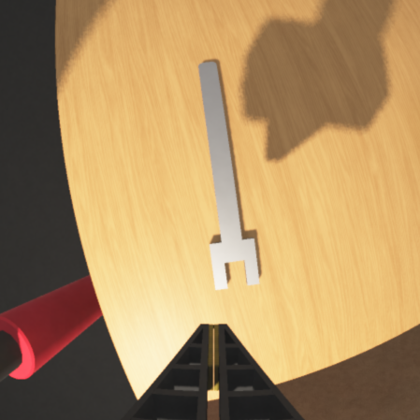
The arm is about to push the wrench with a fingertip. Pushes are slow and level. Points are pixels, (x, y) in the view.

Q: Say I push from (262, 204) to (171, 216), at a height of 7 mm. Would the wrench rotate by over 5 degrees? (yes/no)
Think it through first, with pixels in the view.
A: In the view, it goes mostly left.
The center of mass is at (223, 178).
The push's line passes below the center of mass.
Pushing left, below the center of mass, turns it clockwise.
Answer: yes
